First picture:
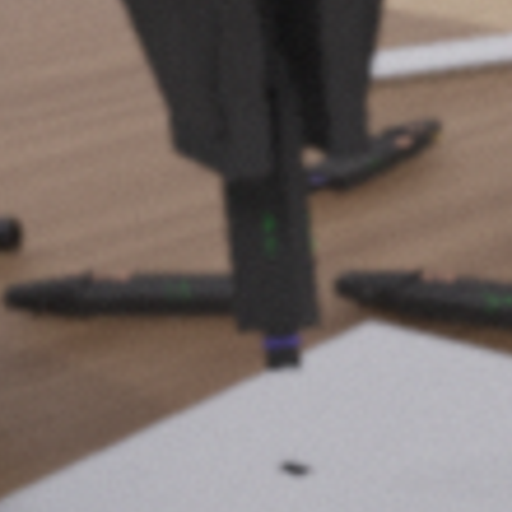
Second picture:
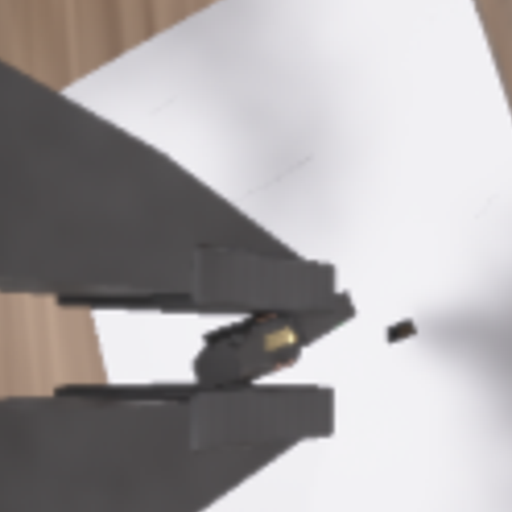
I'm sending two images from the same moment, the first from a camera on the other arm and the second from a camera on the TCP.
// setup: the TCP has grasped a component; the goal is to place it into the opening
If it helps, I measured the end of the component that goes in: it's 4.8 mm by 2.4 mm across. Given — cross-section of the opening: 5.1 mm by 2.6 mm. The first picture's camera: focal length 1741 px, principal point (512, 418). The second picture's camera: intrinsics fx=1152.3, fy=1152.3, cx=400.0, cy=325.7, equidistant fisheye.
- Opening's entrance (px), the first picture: (294, 469)
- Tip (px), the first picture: (283, 370)
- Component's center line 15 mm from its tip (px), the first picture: (270, 251)
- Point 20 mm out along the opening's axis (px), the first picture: (278, 328)
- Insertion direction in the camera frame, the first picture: [0.05, 0.91, 0.42]
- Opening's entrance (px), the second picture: (400, 331)
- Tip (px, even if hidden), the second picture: (321, 313)
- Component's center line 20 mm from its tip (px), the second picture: (286, 331)
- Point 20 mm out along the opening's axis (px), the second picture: (335, 327)
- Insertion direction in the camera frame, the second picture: [0.43, 0.03, 0.90]
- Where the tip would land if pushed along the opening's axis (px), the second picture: (373, 317)
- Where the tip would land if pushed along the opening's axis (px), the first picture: (295, 485)
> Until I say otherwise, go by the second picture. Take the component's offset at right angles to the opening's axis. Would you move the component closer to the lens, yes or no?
Yes
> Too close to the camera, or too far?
Too far.
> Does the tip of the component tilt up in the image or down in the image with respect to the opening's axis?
Up
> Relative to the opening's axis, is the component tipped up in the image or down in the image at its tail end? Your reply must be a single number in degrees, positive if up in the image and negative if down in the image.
-7
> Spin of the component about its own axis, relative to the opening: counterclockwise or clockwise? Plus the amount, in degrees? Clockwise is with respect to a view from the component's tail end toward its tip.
Hard to tell from this view: somewhere between 23° clockwise and 10° counterclockwise. I'd look again from closer, or from another side.
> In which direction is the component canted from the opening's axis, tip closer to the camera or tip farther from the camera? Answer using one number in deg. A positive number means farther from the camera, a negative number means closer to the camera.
18
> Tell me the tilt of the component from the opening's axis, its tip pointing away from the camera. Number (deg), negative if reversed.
18
